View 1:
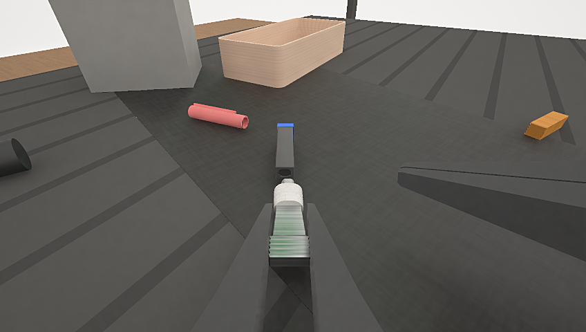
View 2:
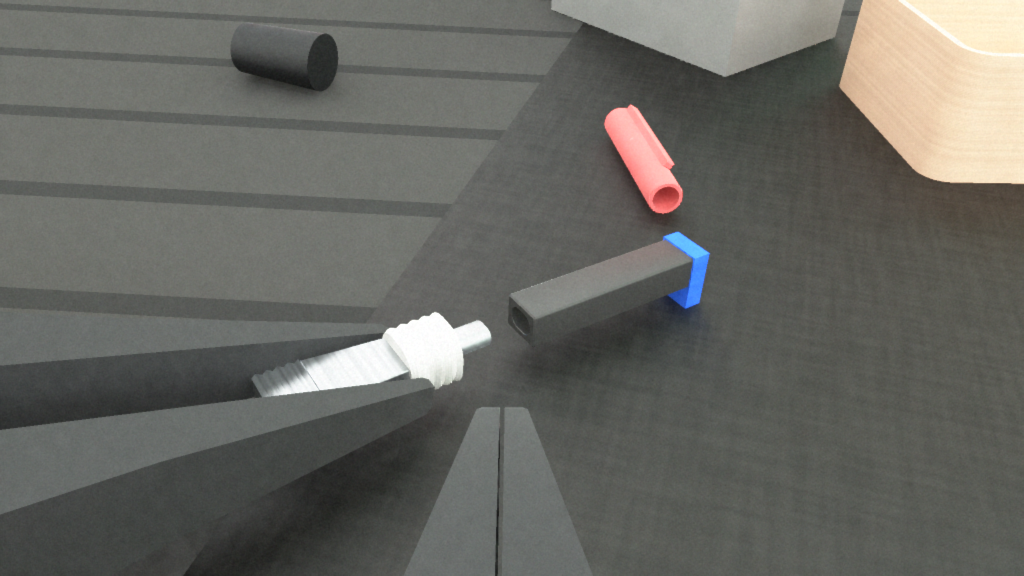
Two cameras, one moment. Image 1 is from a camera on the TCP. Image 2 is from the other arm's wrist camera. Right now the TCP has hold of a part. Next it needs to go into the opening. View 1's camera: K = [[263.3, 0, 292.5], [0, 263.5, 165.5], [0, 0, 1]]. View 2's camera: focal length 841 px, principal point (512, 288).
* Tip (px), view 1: (287, 181)
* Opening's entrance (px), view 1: (284, 172)
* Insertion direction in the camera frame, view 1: [-0.01, -0.59, 0.80]
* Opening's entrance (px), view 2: (520, 321)
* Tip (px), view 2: (483, 332)
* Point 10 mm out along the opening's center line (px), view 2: (485, 334)
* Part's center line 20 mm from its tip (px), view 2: (407, 361)
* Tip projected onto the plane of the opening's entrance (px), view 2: (525, 317)
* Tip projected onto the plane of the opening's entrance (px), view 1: (287, 169)
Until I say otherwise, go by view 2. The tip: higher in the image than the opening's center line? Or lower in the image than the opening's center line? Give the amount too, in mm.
Higher, 1 mm
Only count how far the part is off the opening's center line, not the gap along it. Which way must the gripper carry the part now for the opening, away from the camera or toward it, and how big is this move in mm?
Away from the camera, 3 mm.
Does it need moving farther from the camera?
Yes.
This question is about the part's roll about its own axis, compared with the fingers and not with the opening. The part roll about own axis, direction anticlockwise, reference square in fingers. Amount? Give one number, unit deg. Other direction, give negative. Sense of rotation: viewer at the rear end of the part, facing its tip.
-2
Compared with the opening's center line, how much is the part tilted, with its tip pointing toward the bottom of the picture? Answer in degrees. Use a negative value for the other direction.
0
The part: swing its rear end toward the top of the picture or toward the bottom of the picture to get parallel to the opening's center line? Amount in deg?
0 degrees
